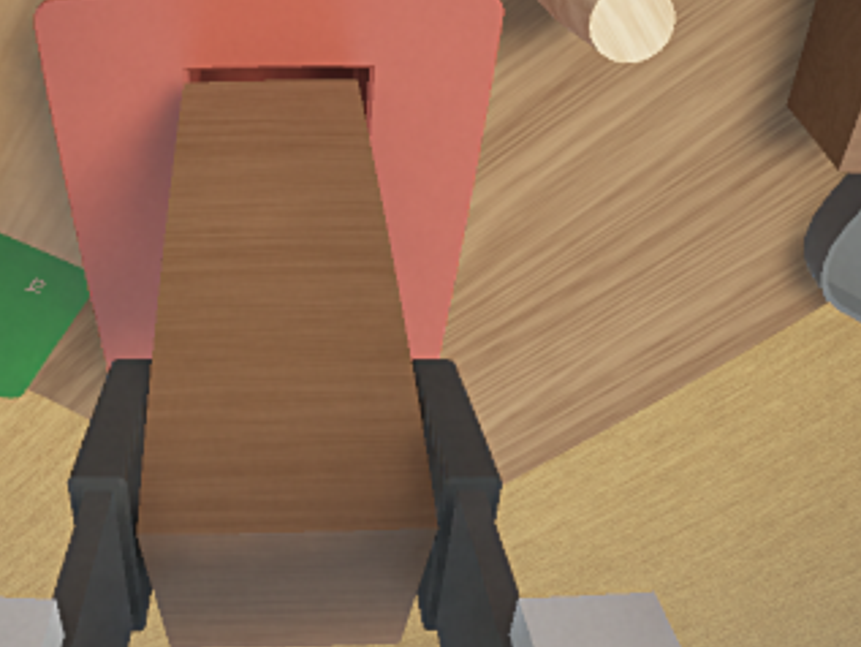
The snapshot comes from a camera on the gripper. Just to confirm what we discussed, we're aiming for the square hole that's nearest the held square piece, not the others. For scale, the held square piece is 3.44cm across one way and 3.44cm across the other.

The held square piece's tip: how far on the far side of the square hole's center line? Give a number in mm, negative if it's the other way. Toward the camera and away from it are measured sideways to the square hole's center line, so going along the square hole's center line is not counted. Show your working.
Tip at [271, 151], square hole at [279, 144]
Gap along the axis ≈ 5.4 mm
Pushed straight in, it lands at [270, 137]
Its miss has a component of 6.7 px towards the camera
Scale that way ≈ 3.82 px/mm
Offset = 6.7 / 3.82 = 1.8 mm
Answer: -1.8
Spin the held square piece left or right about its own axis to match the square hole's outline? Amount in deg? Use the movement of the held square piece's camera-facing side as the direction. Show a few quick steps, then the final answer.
Across its tip, its midline runs from [189, 153] to [352, 151]
Matched to the square hole, that would run from [189, 153] to [352, 150]
So it's rolled about 0°
Answer: 0°
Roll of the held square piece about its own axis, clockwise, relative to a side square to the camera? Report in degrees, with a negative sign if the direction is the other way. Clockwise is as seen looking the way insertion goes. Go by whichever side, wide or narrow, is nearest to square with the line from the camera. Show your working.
Across its tip, its midline runs from [189, 153] to [352, 151]
Square to the camera, that would run from [189, 155] to [352, 149]
So it's rolled about 1° clockwise
Answer: 1
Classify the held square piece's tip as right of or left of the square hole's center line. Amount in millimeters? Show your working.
Tip at [271, 151], square hole at [279, 144]
Gap along the axis ≈ 5.4 mm
Pushed straight in, it lands at [270, 137]
Its miss has a component of 8.7 px left
Scale that way ≈ 4.65 px/mm
Offset = 8.7 / 4.65 = 1.9 mm
Answer: left, 1.9 mm
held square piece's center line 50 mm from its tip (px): [277, 318]
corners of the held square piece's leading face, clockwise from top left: [183, 83], [357, 80], [348, 214], [194, 216]
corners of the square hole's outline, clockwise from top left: [187, 72], [370, 69], [359, 209], [199, 212]
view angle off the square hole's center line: 33°
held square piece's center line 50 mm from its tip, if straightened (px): [277, 318]
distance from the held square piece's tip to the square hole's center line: 2.6 mm
